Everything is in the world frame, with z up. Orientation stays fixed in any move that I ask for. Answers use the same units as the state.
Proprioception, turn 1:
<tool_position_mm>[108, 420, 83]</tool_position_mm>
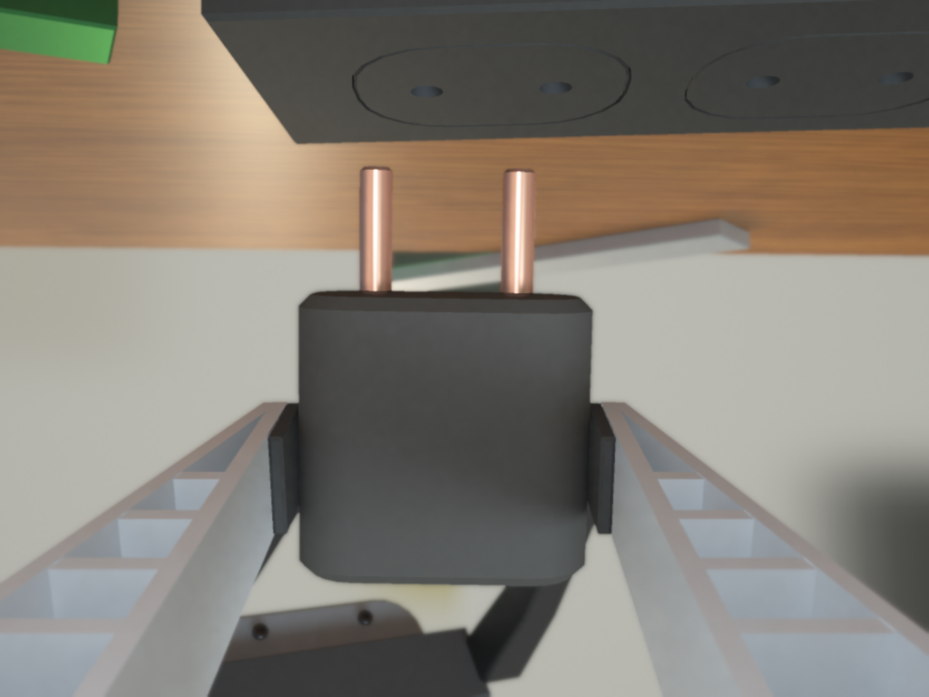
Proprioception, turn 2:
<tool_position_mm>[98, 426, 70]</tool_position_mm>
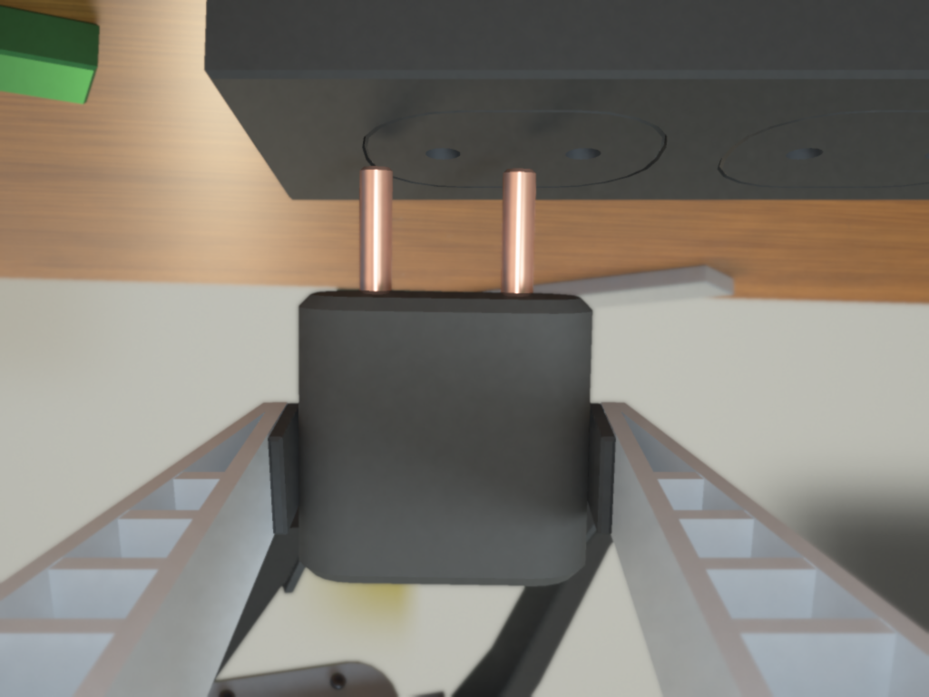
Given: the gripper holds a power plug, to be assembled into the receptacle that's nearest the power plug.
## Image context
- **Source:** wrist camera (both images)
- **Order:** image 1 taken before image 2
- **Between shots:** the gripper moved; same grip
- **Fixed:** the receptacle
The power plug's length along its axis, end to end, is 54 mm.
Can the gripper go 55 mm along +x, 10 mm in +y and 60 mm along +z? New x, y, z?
[153, 436, 130]

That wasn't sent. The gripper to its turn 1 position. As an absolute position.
[108, 420, 83]
